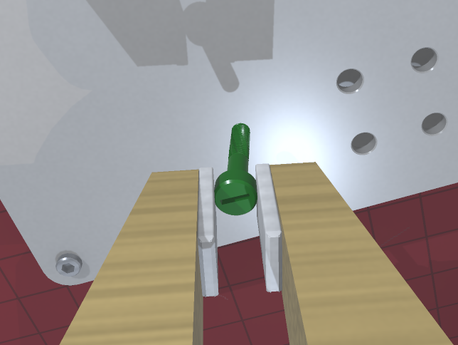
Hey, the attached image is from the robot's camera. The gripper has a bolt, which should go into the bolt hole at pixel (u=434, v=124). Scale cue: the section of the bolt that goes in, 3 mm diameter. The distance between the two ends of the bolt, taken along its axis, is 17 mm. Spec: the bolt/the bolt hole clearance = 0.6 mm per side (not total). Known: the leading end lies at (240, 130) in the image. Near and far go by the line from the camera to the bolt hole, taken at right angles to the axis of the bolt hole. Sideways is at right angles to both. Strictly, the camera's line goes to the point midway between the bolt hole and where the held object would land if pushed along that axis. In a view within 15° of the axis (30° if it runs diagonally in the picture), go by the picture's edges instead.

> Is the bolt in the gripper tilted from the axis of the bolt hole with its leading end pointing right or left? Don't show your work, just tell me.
right

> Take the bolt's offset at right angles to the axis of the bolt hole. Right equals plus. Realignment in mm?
29.4 mm

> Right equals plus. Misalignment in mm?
-29.4 mm

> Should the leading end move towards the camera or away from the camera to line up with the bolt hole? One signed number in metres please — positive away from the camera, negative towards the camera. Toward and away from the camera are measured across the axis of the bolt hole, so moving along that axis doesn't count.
0.0180

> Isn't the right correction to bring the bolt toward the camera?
No
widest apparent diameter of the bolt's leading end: 19 px
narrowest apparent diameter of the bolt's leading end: 17 px
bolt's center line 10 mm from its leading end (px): (237, 167)
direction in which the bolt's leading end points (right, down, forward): [0.03, -0.43, 0.90]
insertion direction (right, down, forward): [-0.07, -0.43, 0.90]
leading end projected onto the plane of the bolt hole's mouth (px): (238, 109)
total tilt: 6°
